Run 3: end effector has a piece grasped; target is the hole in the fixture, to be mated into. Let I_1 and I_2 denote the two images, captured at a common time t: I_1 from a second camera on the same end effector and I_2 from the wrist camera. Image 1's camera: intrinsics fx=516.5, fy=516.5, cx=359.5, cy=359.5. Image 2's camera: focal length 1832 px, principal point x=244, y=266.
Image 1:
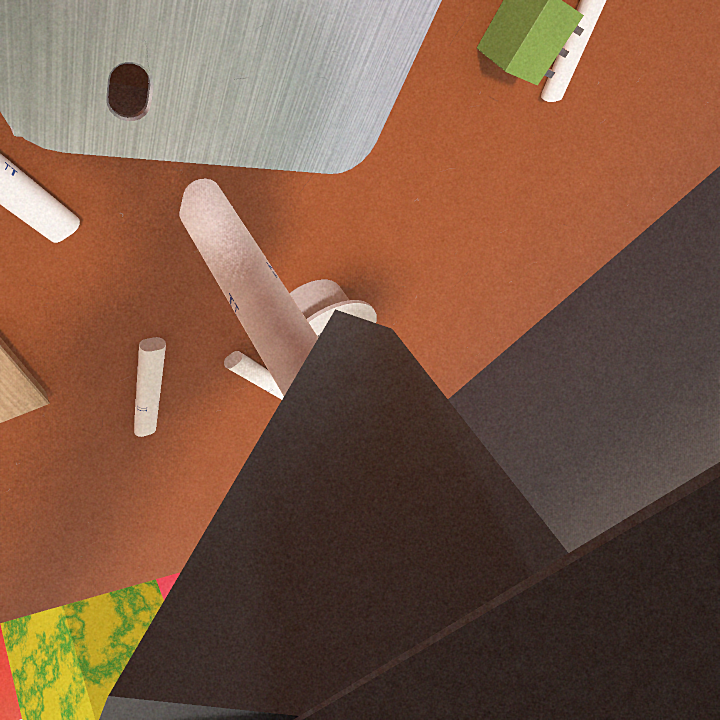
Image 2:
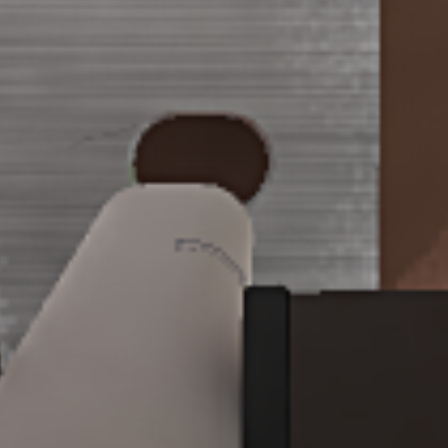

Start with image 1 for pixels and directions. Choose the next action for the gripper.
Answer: It's lined up and straight, so guide it straight in.

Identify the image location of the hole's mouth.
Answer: x=130, y=92

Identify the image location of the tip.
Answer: x=199, y=203

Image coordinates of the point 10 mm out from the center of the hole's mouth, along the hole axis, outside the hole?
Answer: x=145, y=118

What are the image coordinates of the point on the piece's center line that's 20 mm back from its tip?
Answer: x=245, y=276

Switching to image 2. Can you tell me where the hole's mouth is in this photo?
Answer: x=200, y=163

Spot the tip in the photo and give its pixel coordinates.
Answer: x=174, y=236

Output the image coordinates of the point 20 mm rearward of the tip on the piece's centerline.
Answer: x=156, y=293

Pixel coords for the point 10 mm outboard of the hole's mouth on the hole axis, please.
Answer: x=196, y=178

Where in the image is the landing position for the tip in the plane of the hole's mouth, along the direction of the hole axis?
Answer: x=197, y=163

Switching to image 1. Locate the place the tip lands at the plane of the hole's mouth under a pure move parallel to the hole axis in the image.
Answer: x=130, y=91
